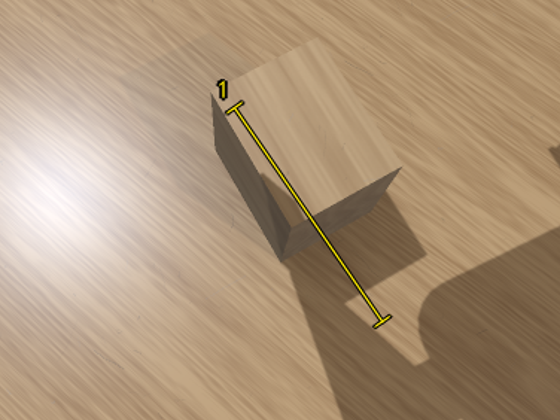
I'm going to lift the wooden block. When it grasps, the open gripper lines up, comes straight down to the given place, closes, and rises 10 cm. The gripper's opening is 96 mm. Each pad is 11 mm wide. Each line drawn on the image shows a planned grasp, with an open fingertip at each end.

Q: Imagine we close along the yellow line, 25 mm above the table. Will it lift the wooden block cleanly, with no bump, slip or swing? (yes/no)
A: yes
